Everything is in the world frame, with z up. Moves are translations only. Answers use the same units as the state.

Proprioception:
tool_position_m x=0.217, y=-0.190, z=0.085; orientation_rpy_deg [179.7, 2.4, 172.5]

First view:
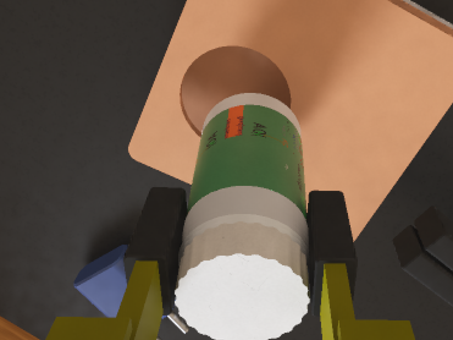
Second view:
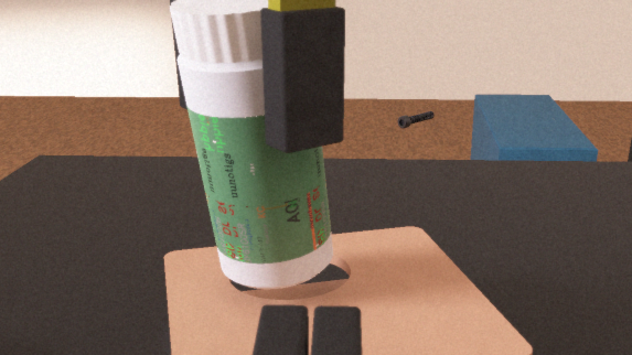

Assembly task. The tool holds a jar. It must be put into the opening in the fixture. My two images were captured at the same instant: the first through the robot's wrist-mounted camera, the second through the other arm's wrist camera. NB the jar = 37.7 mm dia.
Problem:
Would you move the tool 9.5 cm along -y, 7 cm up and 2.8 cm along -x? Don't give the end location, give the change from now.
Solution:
x=-0.028, y=-0.095, z=0.070
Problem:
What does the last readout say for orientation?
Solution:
[179.7, 2.4, 172.5]
